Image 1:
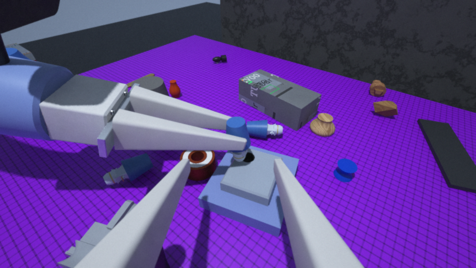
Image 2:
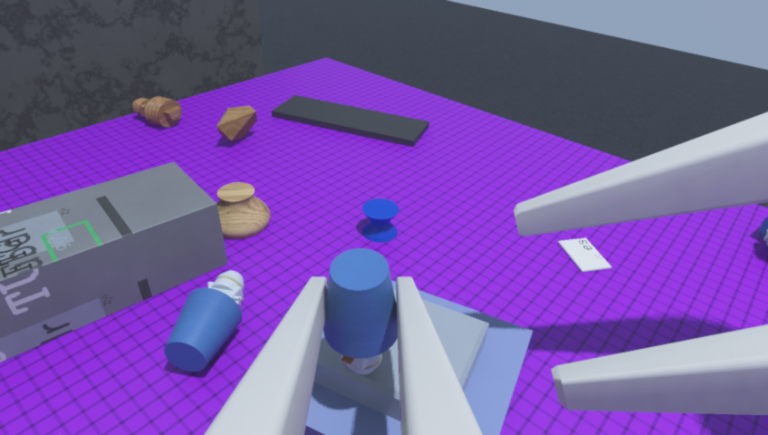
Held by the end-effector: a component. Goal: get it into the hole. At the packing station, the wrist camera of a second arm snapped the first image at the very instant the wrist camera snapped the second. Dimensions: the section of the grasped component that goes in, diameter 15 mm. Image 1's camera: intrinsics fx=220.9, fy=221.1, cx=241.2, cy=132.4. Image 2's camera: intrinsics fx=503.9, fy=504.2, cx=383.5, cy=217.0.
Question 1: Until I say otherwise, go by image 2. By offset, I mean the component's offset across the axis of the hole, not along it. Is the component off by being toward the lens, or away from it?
Toward the lens, 10.0 mm.
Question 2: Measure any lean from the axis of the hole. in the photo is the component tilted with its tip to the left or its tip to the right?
right
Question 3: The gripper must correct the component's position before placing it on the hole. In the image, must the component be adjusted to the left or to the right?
To the left
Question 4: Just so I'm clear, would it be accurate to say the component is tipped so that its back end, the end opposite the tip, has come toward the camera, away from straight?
Yes
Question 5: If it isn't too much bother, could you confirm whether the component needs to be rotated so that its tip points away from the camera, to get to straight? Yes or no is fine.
No
